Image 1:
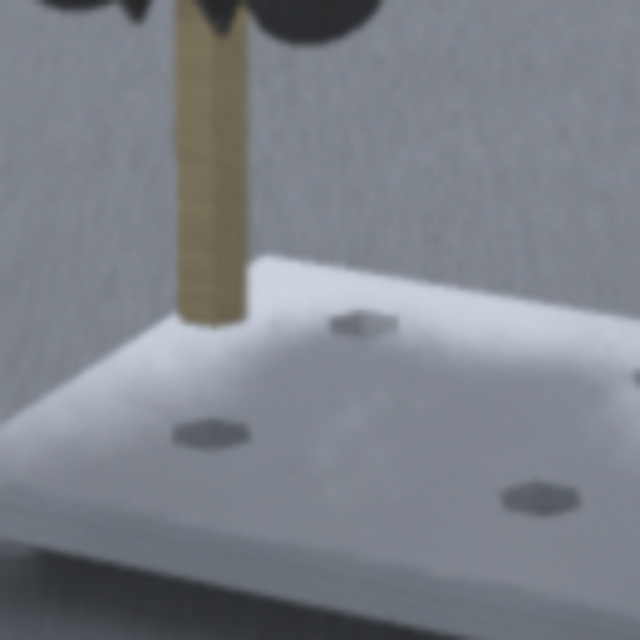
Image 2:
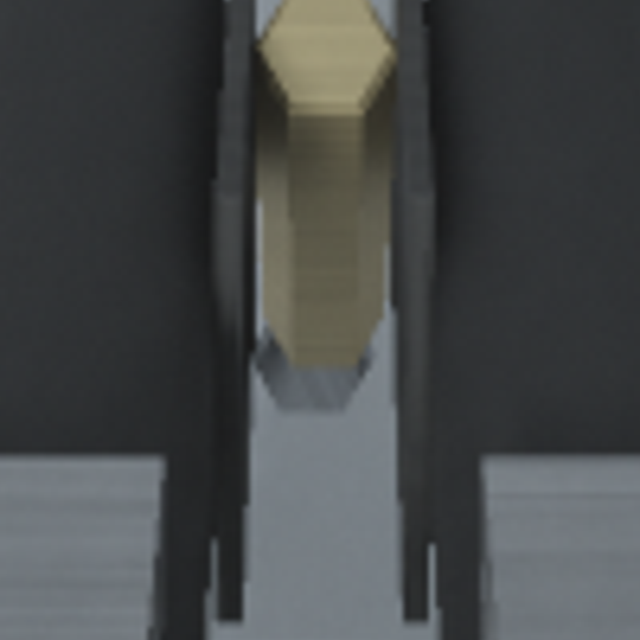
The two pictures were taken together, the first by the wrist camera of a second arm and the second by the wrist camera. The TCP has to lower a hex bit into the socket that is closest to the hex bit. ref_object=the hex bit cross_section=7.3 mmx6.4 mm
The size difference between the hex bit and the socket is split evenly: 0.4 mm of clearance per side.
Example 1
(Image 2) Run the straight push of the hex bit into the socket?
Not yet. Shift the hex bit 0.8 mm to the left and 0.7 mm toward the top of the picture. Then slide it straight in.
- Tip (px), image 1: (213,316)
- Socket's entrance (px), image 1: (211,434)
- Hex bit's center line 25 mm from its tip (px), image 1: (211,51)
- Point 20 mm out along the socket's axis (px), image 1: (209,229)
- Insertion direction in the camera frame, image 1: [-0.03, 0.94, 0.35]
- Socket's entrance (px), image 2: (312,354)
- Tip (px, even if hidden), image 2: (324,316)
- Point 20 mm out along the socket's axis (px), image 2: (311,268)
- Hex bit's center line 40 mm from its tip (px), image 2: (325,110)
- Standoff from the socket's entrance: 11.9 mm
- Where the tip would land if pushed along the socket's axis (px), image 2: (323,365)
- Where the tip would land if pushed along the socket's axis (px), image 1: (214,438)
